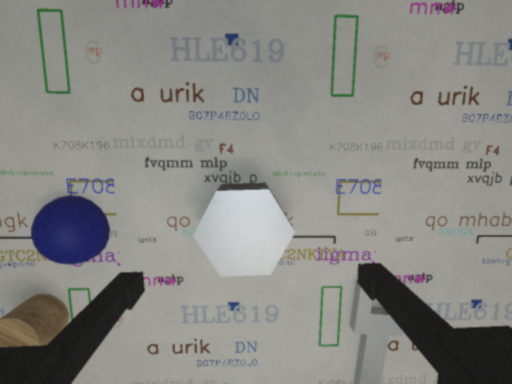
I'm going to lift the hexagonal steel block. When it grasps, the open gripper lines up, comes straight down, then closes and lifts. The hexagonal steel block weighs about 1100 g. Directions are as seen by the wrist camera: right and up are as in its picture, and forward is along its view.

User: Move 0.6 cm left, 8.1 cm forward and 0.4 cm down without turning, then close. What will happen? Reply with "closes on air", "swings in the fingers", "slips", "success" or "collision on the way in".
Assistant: slips
